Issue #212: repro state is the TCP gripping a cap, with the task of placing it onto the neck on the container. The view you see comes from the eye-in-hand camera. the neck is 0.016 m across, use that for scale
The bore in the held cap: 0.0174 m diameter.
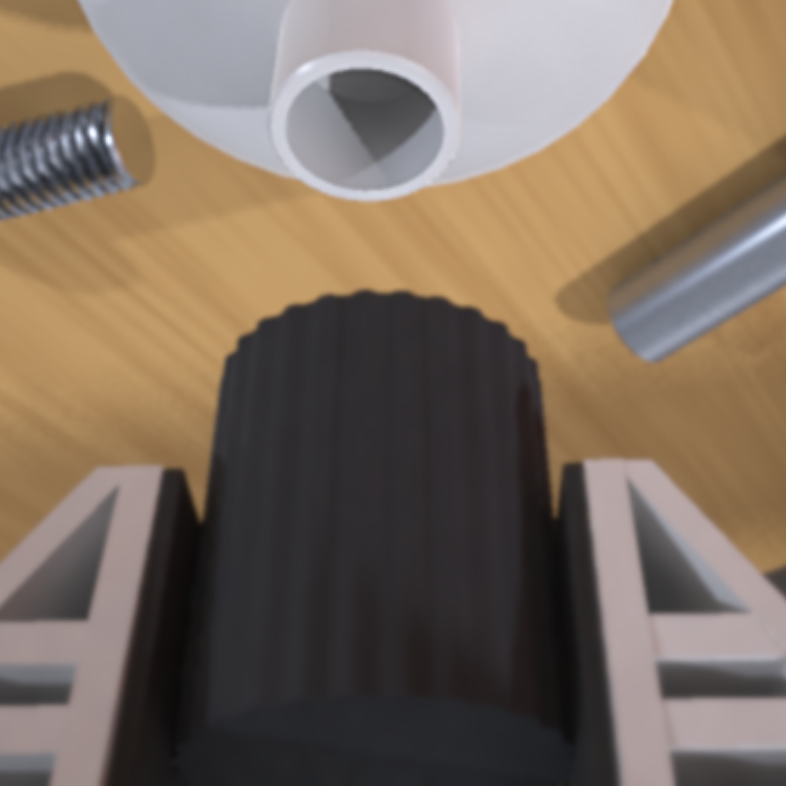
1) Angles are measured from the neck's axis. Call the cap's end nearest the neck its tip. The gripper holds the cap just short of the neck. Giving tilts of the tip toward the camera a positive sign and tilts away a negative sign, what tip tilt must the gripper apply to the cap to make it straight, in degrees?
-2°
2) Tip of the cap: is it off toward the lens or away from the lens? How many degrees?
Toward the lens, 2°
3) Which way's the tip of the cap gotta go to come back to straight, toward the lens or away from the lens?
Away
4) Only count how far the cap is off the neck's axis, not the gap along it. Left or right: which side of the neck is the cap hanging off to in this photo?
right
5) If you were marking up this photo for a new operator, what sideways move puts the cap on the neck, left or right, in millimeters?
Left, 2.0 mm
